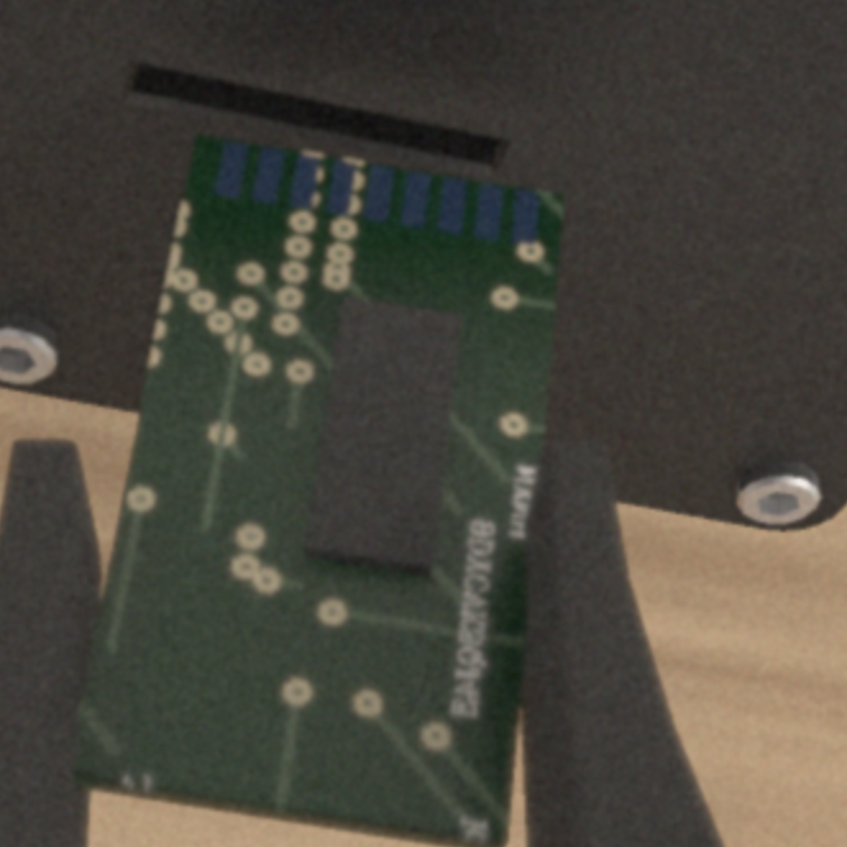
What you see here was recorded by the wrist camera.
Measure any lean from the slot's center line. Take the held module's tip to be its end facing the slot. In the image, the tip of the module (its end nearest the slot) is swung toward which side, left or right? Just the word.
right
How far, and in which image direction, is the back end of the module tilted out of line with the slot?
4° to the left
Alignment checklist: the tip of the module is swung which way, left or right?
right
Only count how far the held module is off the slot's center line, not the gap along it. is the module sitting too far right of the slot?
yes
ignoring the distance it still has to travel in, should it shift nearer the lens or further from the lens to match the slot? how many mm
further from the lens, 1 mm
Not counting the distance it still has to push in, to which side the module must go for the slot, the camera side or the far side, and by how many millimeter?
To the far side, 1 mm.
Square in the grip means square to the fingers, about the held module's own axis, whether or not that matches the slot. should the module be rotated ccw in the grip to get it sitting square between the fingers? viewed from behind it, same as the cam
yes
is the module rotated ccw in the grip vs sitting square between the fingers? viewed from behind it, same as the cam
no
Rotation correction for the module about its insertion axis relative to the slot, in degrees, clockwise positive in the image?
+7
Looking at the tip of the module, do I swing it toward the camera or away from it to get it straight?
Away
